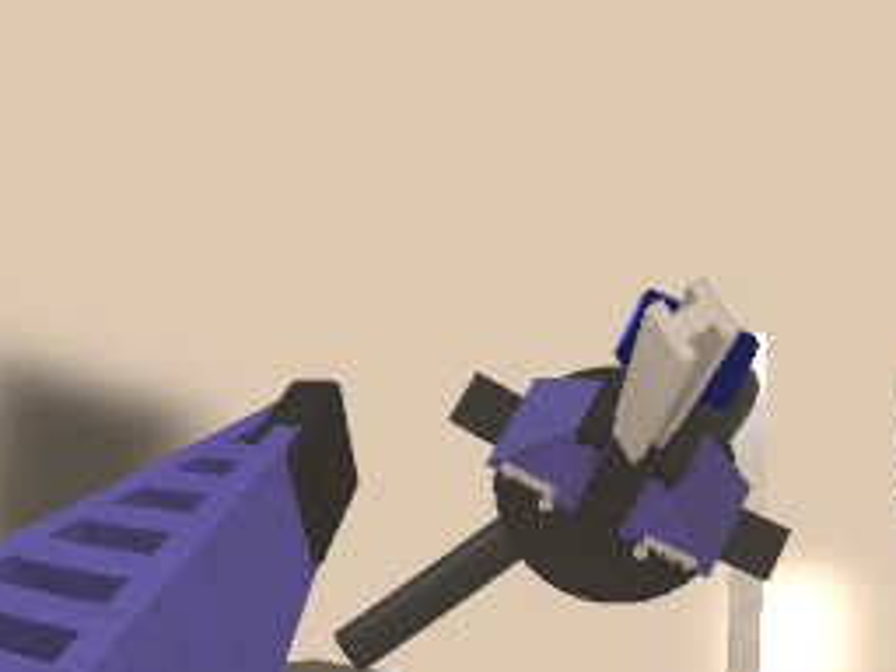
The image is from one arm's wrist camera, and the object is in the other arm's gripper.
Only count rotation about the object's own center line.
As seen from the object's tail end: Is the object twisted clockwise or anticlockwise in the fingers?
Anticlockwise
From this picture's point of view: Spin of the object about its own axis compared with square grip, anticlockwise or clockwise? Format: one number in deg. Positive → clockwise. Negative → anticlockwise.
32
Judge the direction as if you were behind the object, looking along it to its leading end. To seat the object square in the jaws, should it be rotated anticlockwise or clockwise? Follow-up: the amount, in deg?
32° clockwise
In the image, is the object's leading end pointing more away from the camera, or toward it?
Toward
